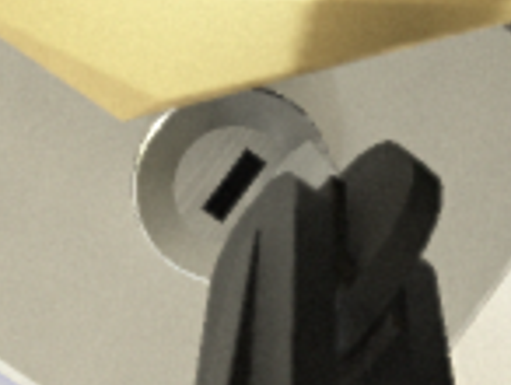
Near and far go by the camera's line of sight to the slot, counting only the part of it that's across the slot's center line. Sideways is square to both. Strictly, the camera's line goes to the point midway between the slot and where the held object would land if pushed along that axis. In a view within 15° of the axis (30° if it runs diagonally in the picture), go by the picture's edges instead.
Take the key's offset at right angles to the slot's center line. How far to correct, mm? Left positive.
6.9 mm
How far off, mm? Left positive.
-6.9 mm
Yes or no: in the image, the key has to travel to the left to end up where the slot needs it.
Yes
